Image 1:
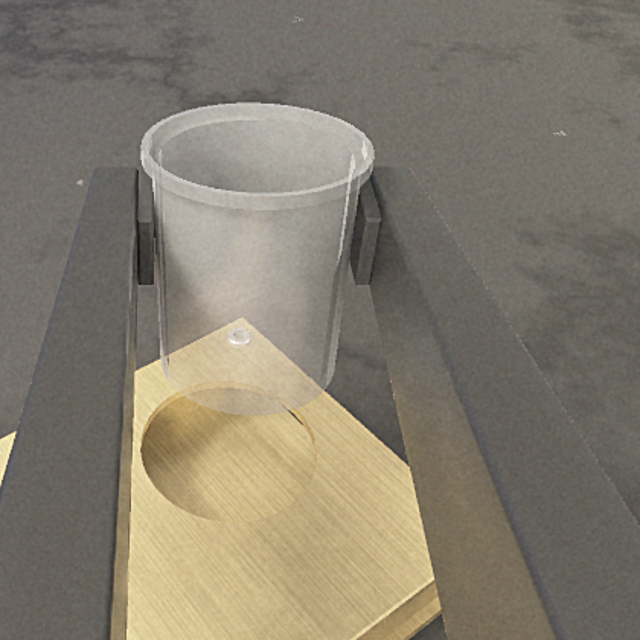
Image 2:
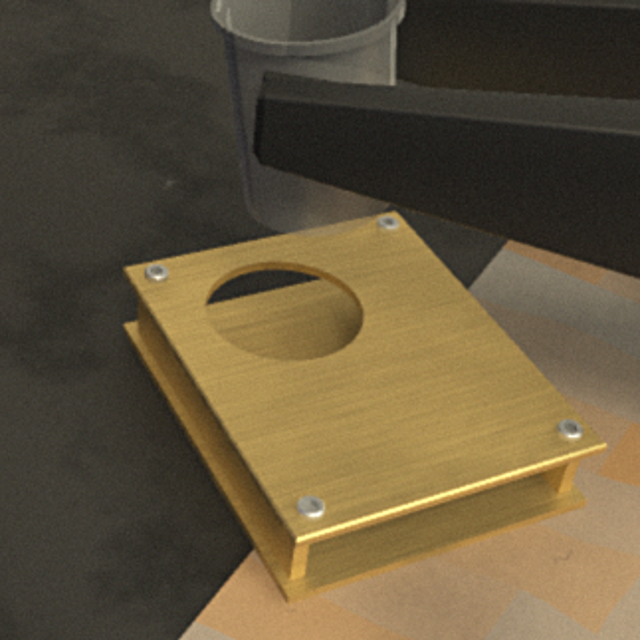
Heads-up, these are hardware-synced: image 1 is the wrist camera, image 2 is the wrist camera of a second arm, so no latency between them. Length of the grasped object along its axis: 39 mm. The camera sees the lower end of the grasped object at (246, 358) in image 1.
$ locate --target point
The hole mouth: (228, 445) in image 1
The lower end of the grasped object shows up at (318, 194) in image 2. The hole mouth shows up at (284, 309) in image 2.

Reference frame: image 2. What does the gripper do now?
Swing the grasped object's top 8.7° to the right, pivoting on its lower end. Move the grasped object 4.1 mm to the left. Then slide it straight in.
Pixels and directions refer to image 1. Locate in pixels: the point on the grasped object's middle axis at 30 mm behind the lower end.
(254, 198)
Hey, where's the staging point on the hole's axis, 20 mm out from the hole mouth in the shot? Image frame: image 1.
(233, 372)
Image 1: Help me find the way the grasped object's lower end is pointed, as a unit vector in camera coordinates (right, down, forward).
[0.01, 0.88, 0.48]
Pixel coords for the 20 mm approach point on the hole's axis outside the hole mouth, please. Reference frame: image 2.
(293, 229)
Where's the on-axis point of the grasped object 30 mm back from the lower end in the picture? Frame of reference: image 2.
(310, 48)
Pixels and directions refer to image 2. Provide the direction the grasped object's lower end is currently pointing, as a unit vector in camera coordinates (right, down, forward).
[0.06, 0.72, 0.70]
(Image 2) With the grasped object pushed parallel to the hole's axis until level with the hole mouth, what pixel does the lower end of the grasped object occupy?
(304, 307)
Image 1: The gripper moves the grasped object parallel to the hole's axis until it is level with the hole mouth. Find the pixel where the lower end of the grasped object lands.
(238, 463)
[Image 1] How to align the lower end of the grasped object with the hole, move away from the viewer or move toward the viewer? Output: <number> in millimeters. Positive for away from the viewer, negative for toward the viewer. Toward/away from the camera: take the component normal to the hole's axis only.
3.8
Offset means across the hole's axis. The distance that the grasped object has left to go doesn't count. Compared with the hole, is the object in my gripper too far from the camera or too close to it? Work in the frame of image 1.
It's too close to the camera.
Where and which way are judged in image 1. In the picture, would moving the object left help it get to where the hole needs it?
Yes
